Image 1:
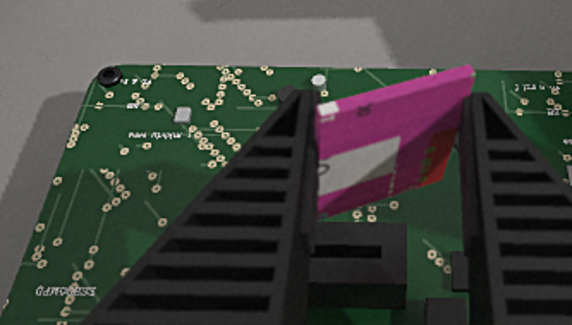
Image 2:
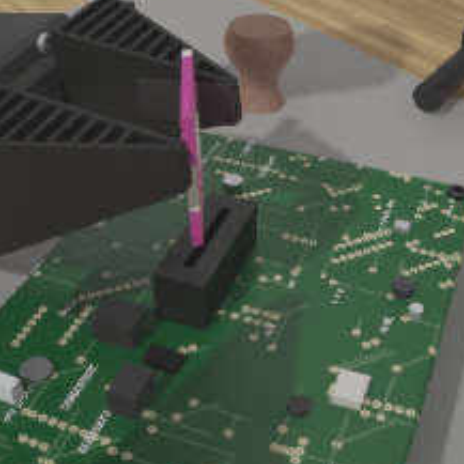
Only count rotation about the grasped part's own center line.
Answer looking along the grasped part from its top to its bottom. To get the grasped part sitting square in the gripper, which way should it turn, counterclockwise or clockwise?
Clockwise
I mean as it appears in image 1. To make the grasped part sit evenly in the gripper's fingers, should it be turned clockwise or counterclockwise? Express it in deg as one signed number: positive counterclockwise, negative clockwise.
-23
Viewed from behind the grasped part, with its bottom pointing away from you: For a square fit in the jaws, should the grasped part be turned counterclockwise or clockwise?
Clockwise
